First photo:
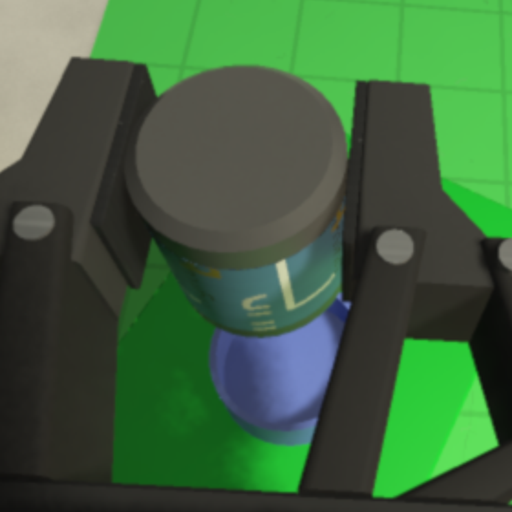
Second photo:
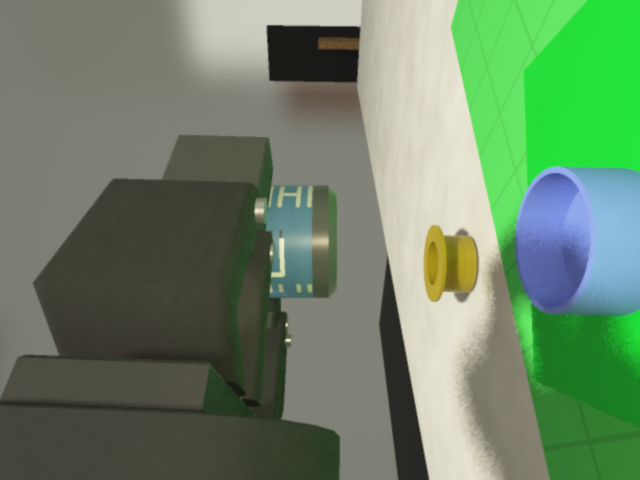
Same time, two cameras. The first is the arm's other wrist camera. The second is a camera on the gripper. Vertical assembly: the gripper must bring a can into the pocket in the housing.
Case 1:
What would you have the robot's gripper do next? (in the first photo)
It's lined up and straight, so guide it straight in.
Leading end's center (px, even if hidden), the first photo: (266, 260)
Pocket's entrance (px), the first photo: (289, 350)
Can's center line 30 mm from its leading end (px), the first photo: (244, 176)
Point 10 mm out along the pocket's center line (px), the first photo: (287, 336)
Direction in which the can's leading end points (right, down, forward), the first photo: [-0.05, 0.49, 0.87]
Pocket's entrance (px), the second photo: (547, 240)
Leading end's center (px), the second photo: (336, 241)
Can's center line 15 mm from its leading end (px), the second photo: (280, 241)
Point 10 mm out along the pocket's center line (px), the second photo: (509, 239)
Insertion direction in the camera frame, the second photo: [1.00, 0.02, -0.02]
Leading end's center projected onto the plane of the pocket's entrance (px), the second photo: (548, 246)
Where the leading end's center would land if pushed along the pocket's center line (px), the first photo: (286, 356)
